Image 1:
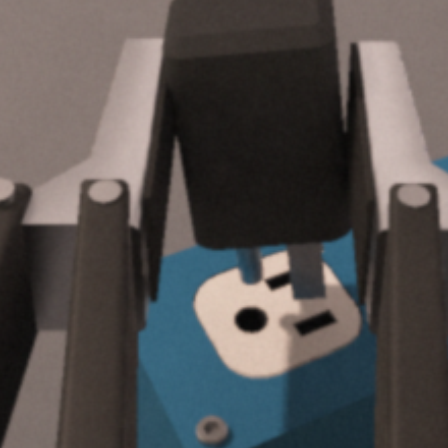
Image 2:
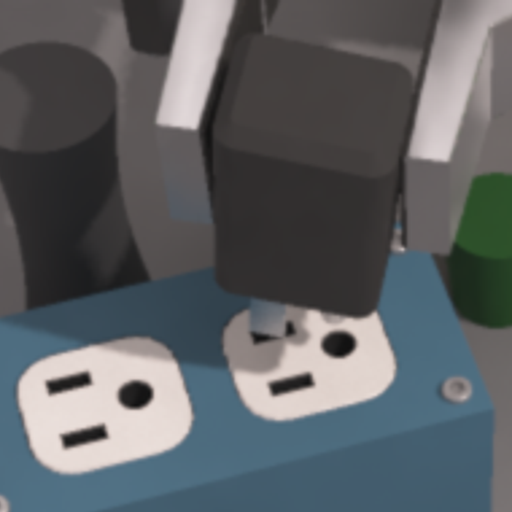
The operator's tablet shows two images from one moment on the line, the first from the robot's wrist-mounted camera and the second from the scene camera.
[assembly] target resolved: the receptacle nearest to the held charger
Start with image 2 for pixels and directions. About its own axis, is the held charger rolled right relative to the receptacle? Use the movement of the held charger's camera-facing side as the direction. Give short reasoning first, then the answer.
Across its tip, its midline runs from (257, 299) to (346, 317)
Matched to the receptacle, that would run from (258, 317) to (345, 300)
So it's rolled about 27° left
Answer: No
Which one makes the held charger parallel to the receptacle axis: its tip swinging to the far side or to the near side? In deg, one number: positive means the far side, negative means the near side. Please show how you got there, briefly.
Tip at (302, 308)
50 mm back along its center line: (312, 134)
If it were straight, that would be at (281, 108)
The difference has a component of 26.4 px to the near side
At about 4.6 px/mm, that's 26.4 / 4.6 = 5.7 mm
Its rear end leans asin(5.7 / 50) = 7° that way, so its tip points to the far side
Answer: -7
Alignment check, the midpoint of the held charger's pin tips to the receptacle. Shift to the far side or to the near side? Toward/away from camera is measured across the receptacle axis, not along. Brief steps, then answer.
Image 2: tip at (302, 308), receptacle at (308, 351)
Image 1: tip at (282, 276), receptacle at (277, 309)
Let g be the gap along the axis, d the offset away from image 2's camera, and s the offset to the right in image 2
s ≈ -0.4 mm
In image 2 it looks 7.8 mm out along the axis: 0.62 g + 0.78 d = 7.8
In image 1 it looks 6.2 mm out along the axis: 0.66 g - 0.72 d - 0.22 s = 6.2
Solving: g = 10.8 mm, d = 1.4 mm
Answer: Near side
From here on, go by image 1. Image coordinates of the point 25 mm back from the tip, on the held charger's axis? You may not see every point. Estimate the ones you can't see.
(269, 172)
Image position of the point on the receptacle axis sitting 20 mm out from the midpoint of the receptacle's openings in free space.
(279, 236)
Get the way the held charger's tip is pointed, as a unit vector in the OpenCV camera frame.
[0.10, 0.89, 0.45]
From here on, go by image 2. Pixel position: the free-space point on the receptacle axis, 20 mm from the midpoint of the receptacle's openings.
(301, 281)
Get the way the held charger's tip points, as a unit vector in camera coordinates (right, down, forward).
[-0.13, 0.40, 0.91]
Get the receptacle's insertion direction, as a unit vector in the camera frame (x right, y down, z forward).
[-0.03, 0.49, 0.87]
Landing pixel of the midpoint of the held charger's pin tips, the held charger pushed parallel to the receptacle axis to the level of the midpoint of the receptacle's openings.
(306, 345)
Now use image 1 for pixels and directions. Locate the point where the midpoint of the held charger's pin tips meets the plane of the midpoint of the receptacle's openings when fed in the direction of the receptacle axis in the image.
(281, 314)
